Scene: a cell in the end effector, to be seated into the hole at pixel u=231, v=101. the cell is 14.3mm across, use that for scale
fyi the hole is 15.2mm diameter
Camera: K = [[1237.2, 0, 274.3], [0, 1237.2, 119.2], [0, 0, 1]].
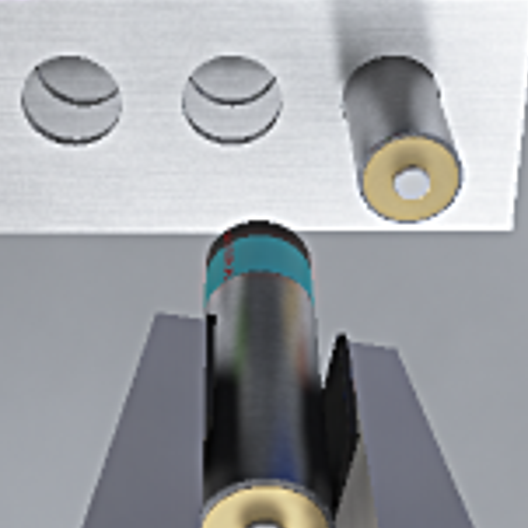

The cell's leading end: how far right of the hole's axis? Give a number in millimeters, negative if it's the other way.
3.7
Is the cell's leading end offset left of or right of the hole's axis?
right
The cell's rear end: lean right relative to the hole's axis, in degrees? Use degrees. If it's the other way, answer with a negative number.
0.0
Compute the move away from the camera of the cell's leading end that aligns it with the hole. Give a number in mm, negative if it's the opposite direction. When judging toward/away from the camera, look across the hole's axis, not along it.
-12.0
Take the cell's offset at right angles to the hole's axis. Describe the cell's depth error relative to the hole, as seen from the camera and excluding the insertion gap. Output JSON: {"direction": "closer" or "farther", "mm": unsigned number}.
{"direction": "farther", "mm": 12.0}
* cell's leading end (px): (258, 263)
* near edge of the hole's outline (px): (231, 55)
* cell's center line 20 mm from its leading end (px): (260, 352)
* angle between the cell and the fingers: 0.0 deg
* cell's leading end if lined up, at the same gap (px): (230, 187)
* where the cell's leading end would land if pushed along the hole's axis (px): (256, 170)
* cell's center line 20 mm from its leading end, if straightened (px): (260, 352)
